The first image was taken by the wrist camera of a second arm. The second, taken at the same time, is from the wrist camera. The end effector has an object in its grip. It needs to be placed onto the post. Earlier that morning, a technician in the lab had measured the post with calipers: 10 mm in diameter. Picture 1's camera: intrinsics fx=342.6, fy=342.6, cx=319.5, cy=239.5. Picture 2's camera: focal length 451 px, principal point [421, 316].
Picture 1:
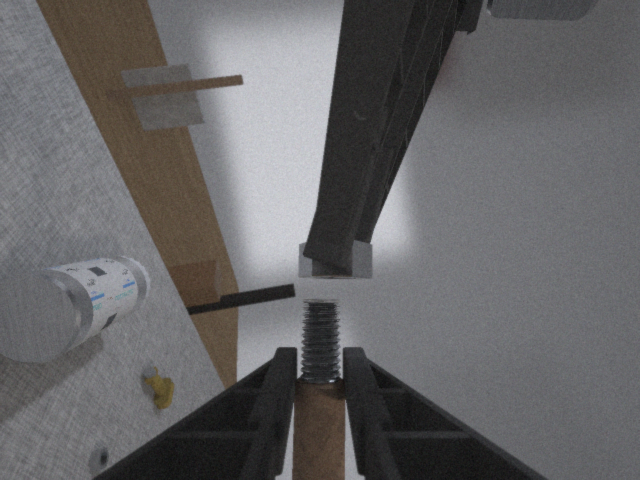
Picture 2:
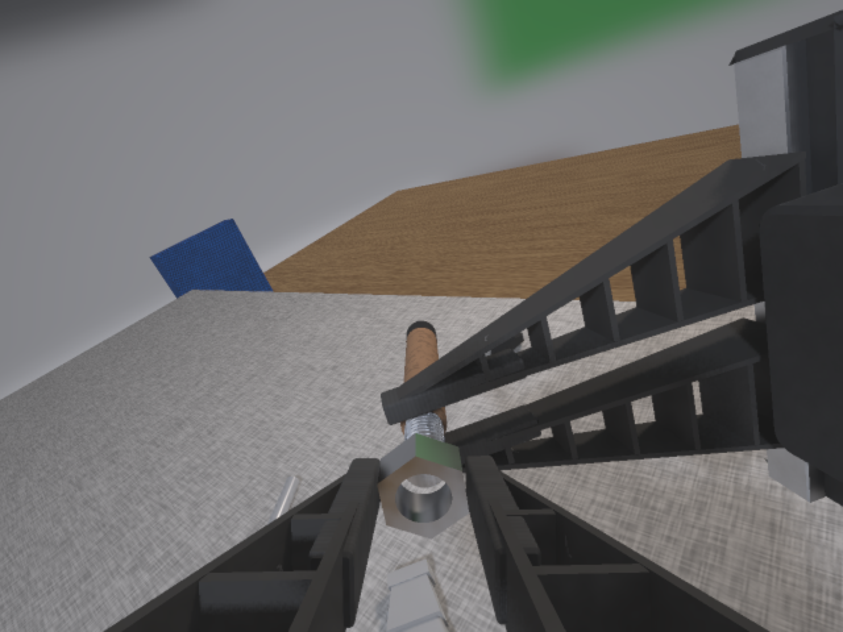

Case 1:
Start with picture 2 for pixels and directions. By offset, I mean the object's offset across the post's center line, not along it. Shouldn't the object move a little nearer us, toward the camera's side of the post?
No
